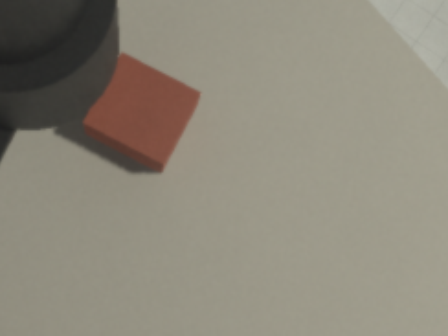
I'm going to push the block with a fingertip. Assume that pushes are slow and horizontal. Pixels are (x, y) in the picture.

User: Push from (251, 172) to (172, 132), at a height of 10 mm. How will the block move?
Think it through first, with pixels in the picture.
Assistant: In the picture, it goes mostly left.
The center of mass is at (142, 113).
The push's line passes through the center of mass.
Pushing left, through the center of mass, slides it with almost no turn.
Answer: It slides along with almost no turn.
